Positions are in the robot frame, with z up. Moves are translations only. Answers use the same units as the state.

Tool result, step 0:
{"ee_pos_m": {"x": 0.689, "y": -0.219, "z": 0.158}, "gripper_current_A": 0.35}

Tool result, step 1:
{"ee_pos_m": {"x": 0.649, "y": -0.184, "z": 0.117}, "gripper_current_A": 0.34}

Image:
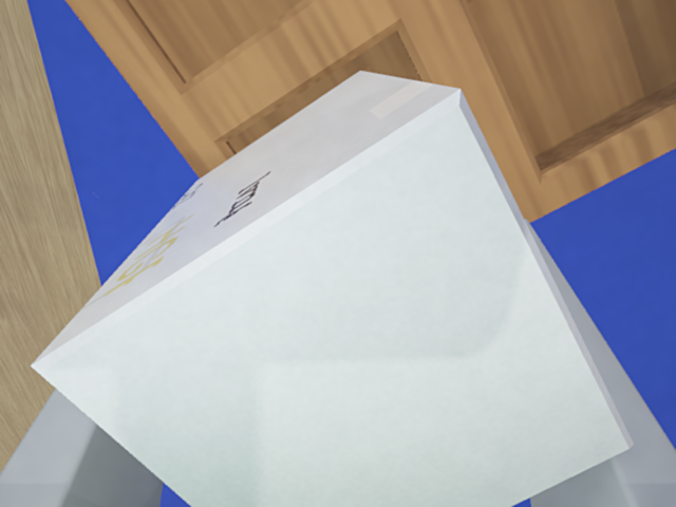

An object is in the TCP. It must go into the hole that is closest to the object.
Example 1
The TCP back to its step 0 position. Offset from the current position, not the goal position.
{"x": 0.040, "y": -0.035, "z": 0.041}
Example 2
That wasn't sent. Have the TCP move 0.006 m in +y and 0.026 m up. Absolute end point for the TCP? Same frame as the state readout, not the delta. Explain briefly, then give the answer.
Now at {"x": 0.649, "y": -0.184, "z": 0.117}
Move by {"x": 0.000, "y": 0.006, "z": 0.026}
x: 0.649 + 0.000 = 0.649
y: -0.184 + 0.006 = -0.178
z: 0.117 + 0.026 = 0.143
=> {"x": 0.649, "y": -0.178, "z": 0.143}
